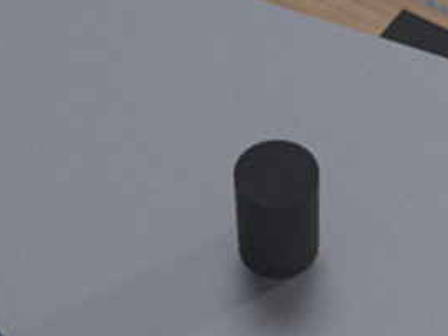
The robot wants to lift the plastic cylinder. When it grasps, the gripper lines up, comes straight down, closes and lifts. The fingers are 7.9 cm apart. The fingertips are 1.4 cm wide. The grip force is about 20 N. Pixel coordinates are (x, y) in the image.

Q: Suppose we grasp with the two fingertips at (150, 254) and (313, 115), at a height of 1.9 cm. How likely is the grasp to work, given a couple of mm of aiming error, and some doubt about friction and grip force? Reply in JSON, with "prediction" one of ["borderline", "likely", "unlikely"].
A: {"prediction": "unlikely"}
